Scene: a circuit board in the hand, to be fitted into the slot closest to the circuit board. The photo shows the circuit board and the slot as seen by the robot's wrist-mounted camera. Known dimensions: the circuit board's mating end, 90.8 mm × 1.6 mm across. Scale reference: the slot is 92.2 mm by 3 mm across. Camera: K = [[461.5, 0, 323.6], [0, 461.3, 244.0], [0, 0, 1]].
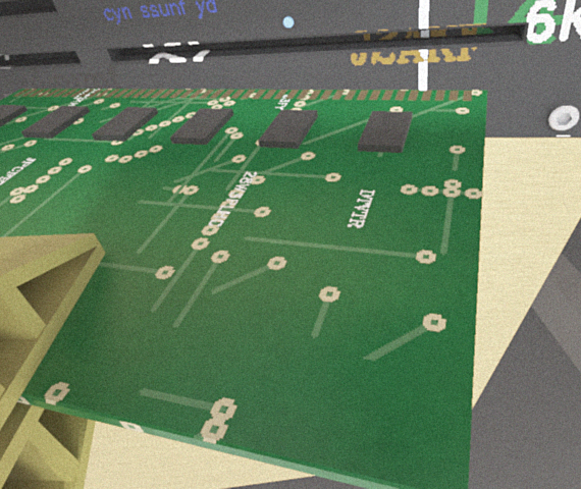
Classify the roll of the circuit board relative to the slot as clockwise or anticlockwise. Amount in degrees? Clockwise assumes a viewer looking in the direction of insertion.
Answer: 1° clockwise
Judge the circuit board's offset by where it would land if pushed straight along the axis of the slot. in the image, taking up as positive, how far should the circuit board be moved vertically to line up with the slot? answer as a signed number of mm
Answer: +0.7 mm
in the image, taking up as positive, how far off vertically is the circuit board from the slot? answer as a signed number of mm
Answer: -0.7 mm
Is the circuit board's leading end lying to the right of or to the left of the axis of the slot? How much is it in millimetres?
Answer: 6.9 mm left
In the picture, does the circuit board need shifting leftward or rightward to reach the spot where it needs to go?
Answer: It needs shifting rightward.
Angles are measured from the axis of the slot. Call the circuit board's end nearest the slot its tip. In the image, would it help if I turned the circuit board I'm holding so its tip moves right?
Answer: No
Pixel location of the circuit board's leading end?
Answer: x=220, y=93
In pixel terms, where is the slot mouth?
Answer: x=292, y=46
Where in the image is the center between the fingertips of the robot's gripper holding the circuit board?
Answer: x=35, y=260
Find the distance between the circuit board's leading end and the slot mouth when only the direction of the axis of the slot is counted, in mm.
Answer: 23.9
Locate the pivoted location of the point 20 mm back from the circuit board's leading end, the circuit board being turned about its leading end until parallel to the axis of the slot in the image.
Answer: x=169, y=149
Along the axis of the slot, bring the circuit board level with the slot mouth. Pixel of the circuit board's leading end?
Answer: x=262, y=47
